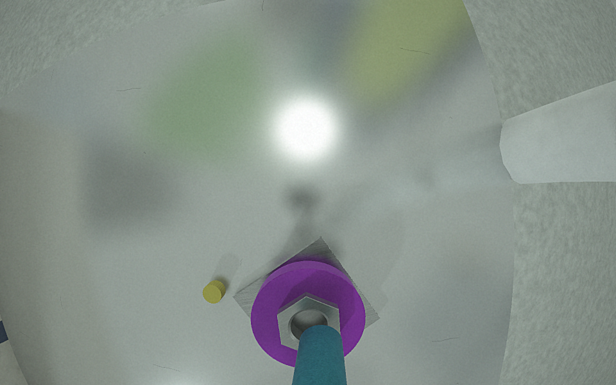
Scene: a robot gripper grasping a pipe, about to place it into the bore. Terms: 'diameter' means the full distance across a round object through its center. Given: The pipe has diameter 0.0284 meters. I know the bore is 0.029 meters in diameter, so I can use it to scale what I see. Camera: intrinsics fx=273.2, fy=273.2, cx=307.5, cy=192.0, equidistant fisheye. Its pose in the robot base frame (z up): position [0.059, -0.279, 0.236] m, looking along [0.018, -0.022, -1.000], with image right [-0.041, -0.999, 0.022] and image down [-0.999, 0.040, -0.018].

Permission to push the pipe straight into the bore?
Not yet. Tilt the pipe's tail end 5° right, pivoting on its leading end. Move the pipe 7 mm left and 2 mm away from the camera. Then push it straight in.

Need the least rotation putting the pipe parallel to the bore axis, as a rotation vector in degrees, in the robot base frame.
[5, 1, 0]

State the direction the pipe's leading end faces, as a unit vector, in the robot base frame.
[0.02, -0.08, -1.00]

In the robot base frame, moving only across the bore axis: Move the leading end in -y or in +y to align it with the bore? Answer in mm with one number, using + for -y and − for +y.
-7

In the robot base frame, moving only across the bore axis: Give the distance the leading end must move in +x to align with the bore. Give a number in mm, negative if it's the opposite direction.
-3

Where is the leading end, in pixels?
(320, 342)

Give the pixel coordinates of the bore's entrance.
(309, 328)

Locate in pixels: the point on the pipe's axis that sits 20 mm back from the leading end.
(320, 359)

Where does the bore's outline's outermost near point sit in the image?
(307, 311)

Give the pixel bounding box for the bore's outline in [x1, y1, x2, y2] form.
[290, 311, 328, 343]

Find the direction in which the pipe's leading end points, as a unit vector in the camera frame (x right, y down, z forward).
[0.06, -0.01, 1.00]

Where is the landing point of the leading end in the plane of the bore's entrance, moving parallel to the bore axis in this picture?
(318, 324)

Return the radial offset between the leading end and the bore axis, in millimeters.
7
